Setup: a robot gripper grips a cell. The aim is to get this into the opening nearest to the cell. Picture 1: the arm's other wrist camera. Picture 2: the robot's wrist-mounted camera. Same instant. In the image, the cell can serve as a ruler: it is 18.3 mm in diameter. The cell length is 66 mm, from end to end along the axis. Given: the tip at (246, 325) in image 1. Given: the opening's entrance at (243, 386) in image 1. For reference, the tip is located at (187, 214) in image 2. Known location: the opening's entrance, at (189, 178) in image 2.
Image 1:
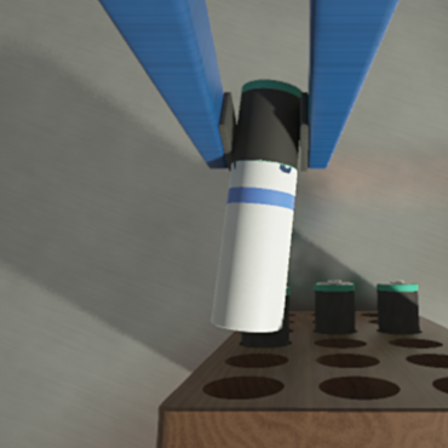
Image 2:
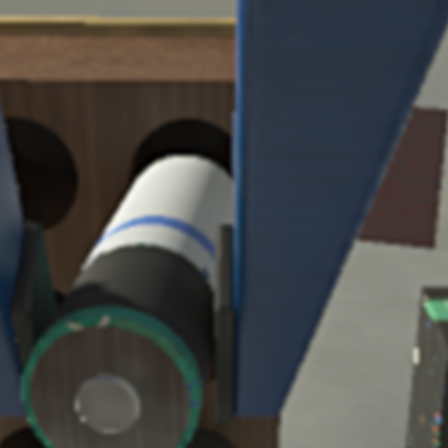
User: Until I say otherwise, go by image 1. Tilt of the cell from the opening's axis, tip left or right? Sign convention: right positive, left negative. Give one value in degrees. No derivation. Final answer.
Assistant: -5.2

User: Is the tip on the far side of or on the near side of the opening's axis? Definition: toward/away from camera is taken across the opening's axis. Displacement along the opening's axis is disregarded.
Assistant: Far side

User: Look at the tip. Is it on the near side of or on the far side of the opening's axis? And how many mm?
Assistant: 1.8 mm to the far side

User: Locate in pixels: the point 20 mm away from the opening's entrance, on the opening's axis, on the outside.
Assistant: (246, 302)

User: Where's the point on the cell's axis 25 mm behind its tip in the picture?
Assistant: (257, 229)

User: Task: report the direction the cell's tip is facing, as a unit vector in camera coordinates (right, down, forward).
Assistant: [-0.09, 0.97, -0.21]

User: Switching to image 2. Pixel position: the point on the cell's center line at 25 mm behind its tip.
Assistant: (164, 268)

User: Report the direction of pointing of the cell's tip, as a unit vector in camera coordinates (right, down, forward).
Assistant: [0.09, -0.46, 0.88]

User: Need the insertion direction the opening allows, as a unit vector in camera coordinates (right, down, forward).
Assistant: [0.00, -0.47, 0.88]

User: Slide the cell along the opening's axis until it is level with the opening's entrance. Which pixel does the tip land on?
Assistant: (189, 189)

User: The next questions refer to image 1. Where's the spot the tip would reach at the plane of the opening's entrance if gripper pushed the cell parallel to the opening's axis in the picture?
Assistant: (244, 384)

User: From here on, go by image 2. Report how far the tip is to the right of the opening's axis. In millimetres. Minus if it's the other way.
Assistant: 0.2
